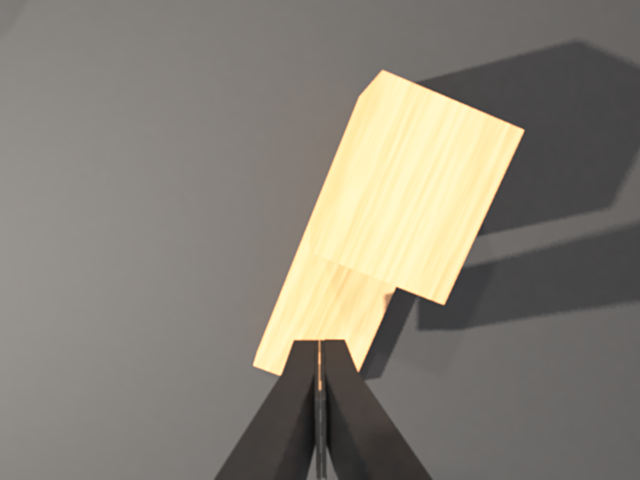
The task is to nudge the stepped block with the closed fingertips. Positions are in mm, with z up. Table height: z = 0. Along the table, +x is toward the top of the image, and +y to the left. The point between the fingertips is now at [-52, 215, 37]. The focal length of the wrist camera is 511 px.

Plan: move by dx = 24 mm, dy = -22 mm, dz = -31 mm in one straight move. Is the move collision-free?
No
